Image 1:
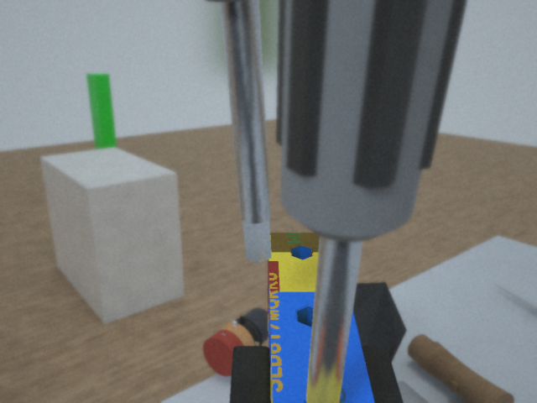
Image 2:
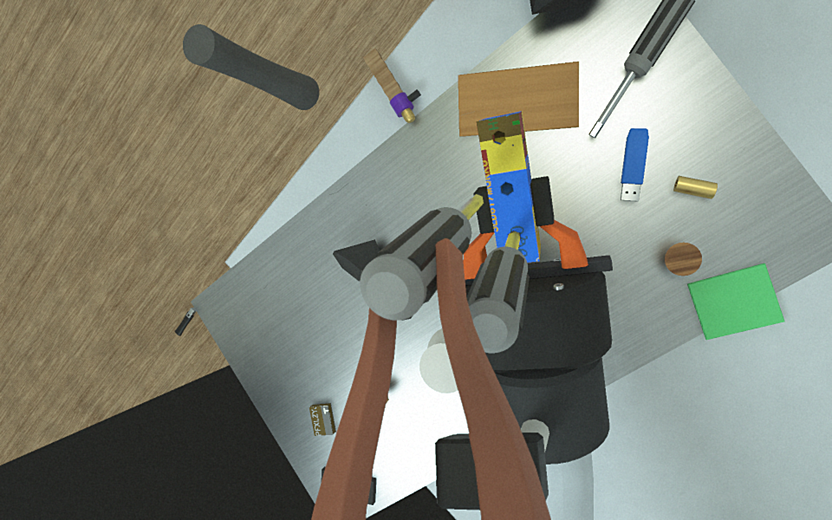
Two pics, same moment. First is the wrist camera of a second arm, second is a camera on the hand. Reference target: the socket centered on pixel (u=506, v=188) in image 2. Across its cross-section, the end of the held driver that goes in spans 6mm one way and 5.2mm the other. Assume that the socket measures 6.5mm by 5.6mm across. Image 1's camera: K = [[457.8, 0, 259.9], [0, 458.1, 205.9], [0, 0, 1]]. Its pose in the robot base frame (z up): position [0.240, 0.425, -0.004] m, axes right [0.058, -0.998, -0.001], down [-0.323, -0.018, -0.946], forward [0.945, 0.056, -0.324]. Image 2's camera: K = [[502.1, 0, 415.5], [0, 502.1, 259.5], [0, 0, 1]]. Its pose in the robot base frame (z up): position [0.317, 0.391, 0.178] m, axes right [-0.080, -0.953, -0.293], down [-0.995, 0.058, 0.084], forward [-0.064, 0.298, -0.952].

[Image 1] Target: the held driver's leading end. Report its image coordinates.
[259, 255]

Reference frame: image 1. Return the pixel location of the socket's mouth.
[309, 315]

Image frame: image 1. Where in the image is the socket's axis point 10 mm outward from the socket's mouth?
[312, 281]

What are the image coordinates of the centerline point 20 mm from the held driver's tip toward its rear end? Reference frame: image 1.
[252, 169]

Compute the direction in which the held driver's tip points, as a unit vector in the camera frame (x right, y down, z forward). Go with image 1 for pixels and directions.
[0.06, 0.85, 0.53]

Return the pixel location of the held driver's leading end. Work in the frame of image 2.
[477, 200]

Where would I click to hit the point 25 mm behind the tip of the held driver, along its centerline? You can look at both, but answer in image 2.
[464, 213]

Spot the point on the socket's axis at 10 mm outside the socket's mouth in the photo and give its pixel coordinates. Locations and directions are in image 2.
[504, 192]

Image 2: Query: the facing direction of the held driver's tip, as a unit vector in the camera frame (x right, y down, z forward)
[0.31, -0.31, 0.90]

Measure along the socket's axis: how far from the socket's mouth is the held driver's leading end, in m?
0.0175 m

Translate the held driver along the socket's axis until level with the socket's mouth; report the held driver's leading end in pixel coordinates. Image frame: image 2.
[482, 193]

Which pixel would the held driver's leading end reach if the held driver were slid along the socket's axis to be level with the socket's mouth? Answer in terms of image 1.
[259, 316]

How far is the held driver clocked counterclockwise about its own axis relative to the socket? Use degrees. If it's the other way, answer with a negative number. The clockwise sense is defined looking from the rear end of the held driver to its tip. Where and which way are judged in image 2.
0

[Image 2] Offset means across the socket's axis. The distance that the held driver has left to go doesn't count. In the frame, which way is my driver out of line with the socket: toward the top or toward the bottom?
bottom

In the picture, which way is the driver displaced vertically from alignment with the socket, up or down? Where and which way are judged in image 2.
Down

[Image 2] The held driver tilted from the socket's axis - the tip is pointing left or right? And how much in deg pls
3° right

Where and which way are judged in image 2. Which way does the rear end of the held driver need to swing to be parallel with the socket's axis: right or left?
right

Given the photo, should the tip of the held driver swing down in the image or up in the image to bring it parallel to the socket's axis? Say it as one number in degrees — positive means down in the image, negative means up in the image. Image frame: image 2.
1

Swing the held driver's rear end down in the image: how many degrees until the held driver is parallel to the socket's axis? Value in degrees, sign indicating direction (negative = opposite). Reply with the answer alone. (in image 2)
-1
